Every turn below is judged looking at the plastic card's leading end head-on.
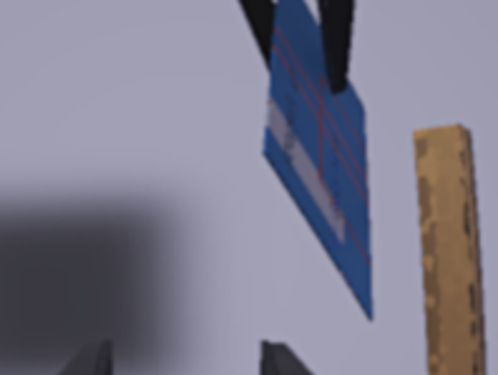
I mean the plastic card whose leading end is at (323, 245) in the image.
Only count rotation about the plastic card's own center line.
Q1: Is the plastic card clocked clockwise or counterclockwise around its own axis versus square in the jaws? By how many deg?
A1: 19.4 deg counterclockwise
